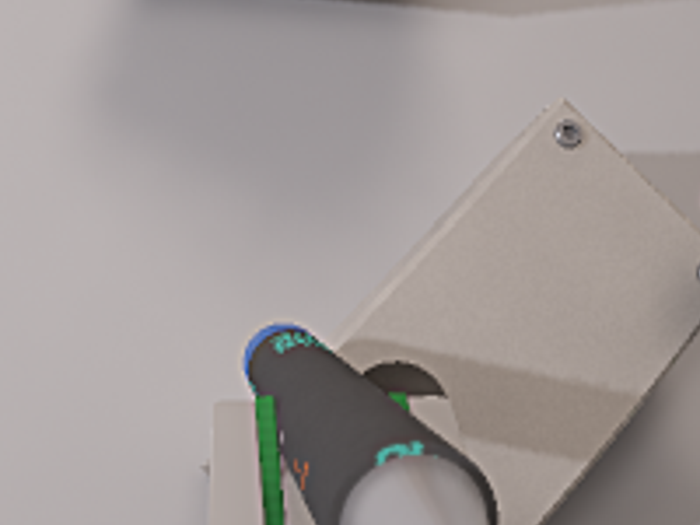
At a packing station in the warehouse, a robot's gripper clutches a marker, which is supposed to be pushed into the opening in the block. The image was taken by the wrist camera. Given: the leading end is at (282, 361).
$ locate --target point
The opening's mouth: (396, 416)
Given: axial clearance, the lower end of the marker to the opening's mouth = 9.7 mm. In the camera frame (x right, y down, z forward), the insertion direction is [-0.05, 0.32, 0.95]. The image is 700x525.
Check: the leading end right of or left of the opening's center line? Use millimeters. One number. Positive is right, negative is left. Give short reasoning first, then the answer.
Leading end at (282, 361), opening at (396, 416)
Gap along the axis ≈ 9.7 mm
Pushed straight in, it lands at (273, 368)
Its miss has a component of 121.4 px left
Scale that way ≈ 6.18 px/mm
Offset = 121.4 / 6.18 = 19.6 mm
=> -19.6
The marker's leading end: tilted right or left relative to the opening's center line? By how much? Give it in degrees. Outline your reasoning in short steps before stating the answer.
Leading end at (282, 361)
50 mm back along its center line: (322, 412)
If it were straight, that would be at (343, 312)
The difference has a component of 20.9 px left
At about 8.97 px/mm, that's 20.9 / 8.97 = 2.3 mm
Its back end leans asin(2.3 / 50) = 3° that way, so its leading end points right
=> right, 3 degrees
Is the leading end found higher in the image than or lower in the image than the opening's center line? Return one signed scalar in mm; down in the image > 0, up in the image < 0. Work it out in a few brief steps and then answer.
Leading end at (282, 361), opening at (396, 416)
Gap along the axis ≈ 9.7 mm
Pushed straight in, it lands at (273, 368)
Its miss has a component of 50.9 px up in the image
Scale that way ≈ 6.22 px/mm
Offset = 50.9 / 6.22 = 8.2 mm
=> -8.2
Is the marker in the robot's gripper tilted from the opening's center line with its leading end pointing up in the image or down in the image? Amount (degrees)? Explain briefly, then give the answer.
Leading end at (282, 361)
50 mm back along its center line: (322, 412)
If it were straight, that would be at (343, 312)
The difference has a component of 98.8 px down in the image
At about 9.02 px/mm, that's 98.8 / 9.02 = 11.0 mm
Its back end leans asin(11.0 / 50) = 13° that way, so its leading end points up in the image
=> up, 13 degrees
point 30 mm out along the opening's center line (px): (446, 402)
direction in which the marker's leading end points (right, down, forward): [0.00, 0.10, 0.99]
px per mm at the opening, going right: 6.1
